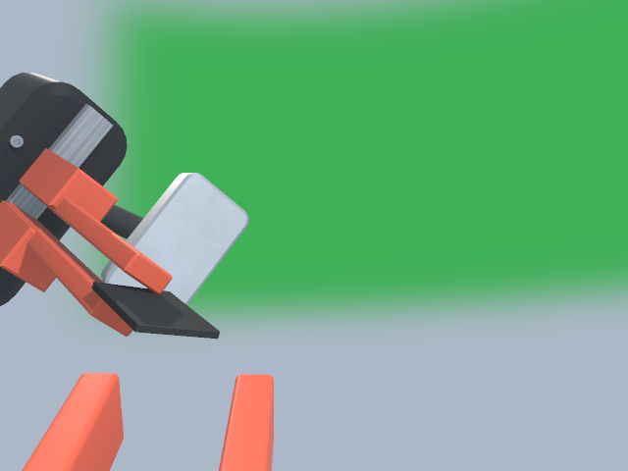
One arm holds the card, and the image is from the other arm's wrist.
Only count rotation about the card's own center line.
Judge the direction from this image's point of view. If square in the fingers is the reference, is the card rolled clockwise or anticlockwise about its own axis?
Anticlockwise
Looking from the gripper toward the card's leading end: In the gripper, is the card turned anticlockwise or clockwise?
Clockwise
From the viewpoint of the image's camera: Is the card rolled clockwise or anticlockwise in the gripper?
Anticlockwise
